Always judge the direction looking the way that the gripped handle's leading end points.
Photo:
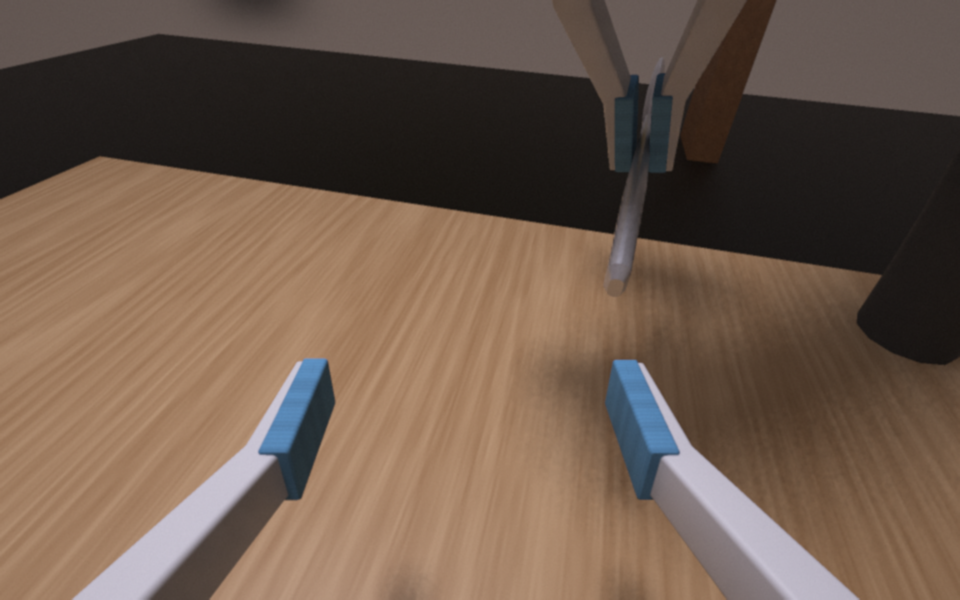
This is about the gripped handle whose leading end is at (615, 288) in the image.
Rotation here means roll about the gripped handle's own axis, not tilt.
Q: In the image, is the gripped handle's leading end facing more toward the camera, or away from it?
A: toward

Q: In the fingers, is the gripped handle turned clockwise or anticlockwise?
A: anticlockwise
